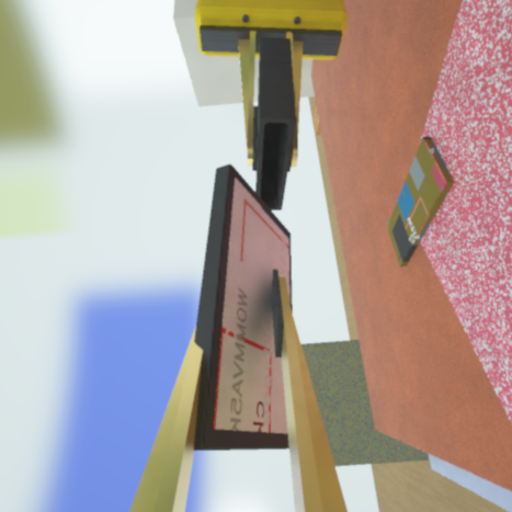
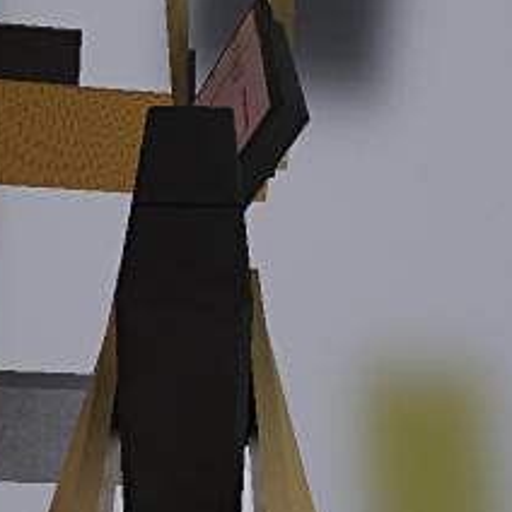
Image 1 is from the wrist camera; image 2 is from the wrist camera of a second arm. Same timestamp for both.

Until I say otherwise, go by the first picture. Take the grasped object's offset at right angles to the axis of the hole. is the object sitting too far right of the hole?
no

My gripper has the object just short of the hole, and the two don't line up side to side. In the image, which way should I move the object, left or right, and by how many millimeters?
Right, 7 mm

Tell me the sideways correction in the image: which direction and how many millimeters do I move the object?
Right, 7 mm

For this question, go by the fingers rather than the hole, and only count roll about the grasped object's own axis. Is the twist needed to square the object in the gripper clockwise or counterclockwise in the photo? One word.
clockwise

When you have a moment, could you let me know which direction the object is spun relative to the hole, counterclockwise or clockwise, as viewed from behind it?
Counterclockwise
